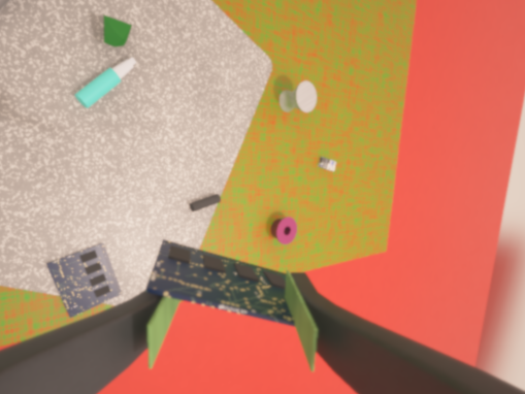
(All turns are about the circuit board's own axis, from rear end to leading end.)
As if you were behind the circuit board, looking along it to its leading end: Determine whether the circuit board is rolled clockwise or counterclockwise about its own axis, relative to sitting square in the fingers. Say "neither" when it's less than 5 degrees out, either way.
Clockwise

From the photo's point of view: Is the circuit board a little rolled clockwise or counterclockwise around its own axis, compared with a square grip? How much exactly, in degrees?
Clockwise, 17 degrees

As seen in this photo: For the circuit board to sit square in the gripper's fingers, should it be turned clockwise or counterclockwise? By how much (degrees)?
Counterclockwise, 17 degrees
